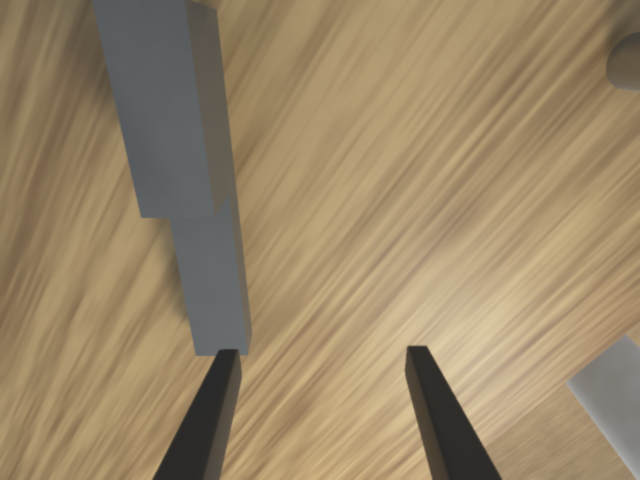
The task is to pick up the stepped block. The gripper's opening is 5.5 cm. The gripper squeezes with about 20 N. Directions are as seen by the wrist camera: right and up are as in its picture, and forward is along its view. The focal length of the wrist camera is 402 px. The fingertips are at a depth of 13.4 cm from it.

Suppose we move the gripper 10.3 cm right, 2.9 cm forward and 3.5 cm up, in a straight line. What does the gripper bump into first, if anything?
Nothing
